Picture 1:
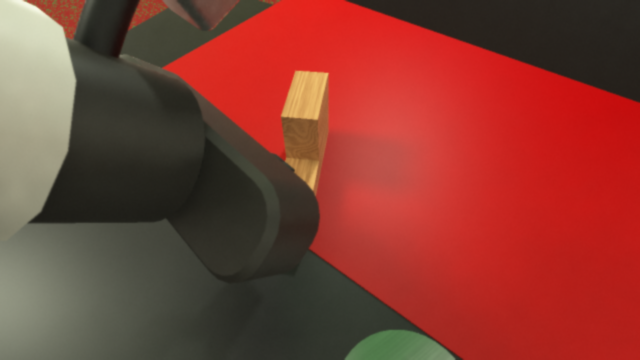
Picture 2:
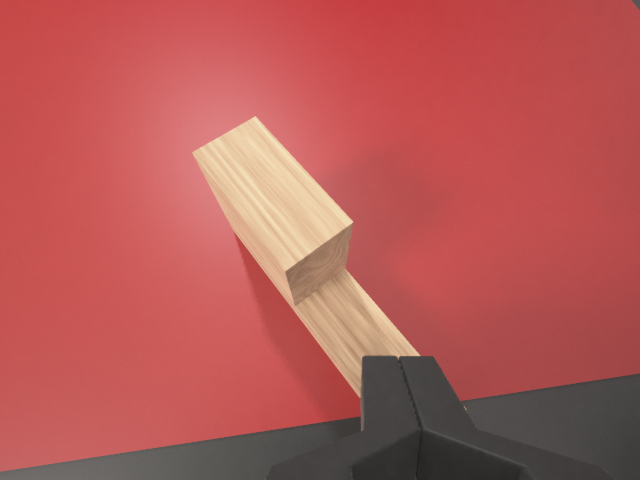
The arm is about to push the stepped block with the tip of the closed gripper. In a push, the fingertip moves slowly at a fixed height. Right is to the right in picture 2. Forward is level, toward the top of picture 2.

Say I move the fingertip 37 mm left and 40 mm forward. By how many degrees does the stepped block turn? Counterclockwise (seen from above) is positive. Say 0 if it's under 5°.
-17
